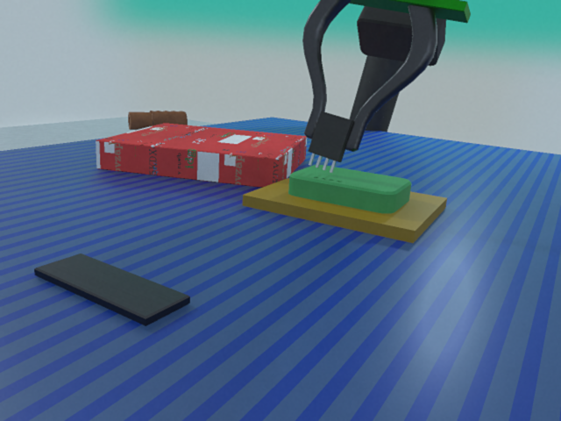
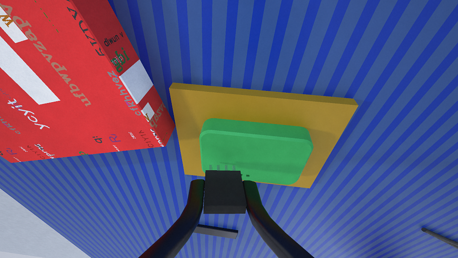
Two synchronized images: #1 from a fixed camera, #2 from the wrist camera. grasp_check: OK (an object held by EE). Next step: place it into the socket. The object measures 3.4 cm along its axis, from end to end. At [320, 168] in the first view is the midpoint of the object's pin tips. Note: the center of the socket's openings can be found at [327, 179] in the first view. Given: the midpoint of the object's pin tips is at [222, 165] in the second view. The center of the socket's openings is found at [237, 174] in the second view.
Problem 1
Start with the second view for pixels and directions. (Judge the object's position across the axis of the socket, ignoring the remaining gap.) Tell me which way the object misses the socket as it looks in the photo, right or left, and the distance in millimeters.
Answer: Left, 10.7 millimeters
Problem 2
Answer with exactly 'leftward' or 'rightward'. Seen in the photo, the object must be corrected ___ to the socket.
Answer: rightward
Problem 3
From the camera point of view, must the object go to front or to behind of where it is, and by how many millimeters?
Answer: To behind, 11.7 mm
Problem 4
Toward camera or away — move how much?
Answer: 11.7 mm away from the camera.
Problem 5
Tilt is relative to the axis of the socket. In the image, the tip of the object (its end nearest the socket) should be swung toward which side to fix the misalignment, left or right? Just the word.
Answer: right
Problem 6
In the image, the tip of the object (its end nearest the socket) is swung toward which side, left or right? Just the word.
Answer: left
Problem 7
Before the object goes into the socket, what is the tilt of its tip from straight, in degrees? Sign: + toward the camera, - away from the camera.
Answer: -14°
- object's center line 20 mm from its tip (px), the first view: [330, 138]
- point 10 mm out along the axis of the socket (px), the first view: [329, 162]
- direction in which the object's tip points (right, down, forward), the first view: [-0.31, 0.94, 0.15]
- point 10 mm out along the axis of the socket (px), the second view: [236, 187]
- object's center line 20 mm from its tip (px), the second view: [223, 188]
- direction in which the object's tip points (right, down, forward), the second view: [-0.07, -0.47, 0.88]
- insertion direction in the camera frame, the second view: [0.10, -0.66, 0.75]
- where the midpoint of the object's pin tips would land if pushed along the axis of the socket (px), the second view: [222, 162]
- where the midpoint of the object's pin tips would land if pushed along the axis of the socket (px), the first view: [320, 173]
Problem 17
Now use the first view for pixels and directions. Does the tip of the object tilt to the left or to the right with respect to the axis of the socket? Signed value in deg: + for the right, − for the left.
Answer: -14
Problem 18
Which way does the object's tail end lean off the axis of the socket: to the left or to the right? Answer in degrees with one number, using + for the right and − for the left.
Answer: 14
